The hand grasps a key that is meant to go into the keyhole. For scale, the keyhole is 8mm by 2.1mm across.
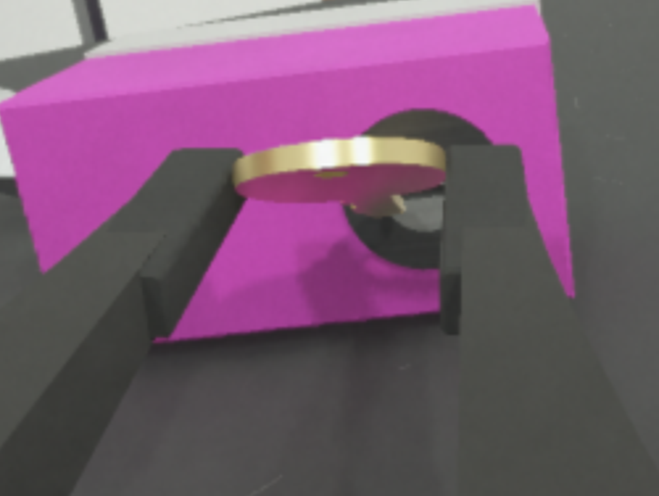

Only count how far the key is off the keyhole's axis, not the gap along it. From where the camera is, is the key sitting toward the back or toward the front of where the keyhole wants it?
back
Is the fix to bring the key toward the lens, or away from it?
Toward the lens, 3.7 mm.
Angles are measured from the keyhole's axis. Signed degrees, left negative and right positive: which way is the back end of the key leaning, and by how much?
-8.3°
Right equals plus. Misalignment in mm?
-6.0 mm
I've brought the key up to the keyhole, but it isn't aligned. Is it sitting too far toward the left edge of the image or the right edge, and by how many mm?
The left edge, 6.0 mm
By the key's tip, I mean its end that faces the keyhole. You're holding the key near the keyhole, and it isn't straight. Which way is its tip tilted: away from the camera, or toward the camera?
away
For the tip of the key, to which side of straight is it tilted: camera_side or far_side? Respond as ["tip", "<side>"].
["tip", "far_side"]
